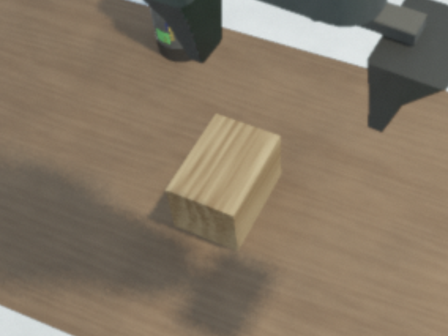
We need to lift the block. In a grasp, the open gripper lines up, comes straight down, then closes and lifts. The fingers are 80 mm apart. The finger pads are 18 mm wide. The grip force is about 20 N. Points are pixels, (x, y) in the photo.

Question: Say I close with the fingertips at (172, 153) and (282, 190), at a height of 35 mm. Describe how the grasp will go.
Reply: It's held firmly, and lifts cleanly.
